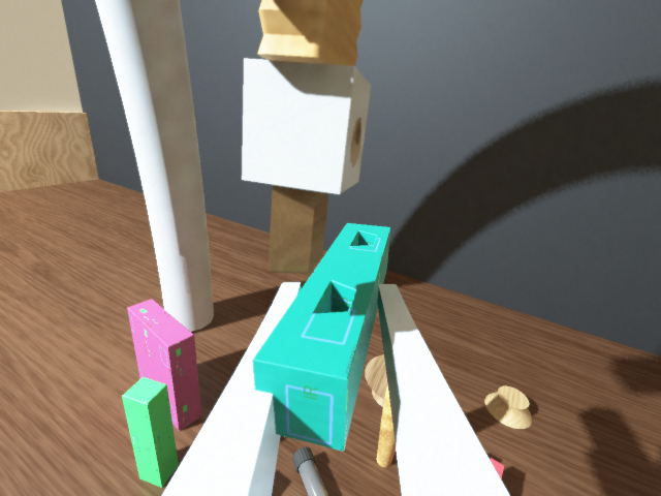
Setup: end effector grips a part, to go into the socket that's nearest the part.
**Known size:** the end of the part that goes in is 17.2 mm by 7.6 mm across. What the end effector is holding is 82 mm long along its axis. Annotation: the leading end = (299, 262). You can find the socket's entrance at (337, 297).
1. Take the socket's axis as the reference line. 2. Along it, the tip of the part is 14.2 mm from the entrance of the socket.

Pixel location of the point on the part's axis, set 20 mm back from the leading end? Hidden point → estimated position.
(306, 172)
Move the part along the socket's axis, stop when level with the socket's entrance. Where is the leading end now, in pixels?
(300, 315)
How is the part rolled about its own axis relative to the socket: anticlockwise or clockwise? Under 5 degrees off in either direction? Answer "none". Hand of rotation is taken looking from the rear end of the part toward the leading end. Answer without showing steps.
none
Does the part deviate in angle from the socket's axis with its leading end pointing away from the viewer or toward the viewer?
Toward
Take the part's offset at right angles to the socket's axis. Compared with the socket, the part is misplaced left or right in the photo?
Left
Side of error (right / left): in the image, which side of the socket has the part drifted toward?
Left
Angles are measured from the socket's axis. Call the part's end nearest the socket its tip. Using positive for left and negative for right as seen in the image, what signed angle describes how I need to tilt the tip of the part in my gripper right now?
-5°
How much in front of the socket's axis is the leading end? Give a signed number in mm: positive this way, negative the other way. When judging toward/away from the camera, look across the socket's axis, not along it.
8.6
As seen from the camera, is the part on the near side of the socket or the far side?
near
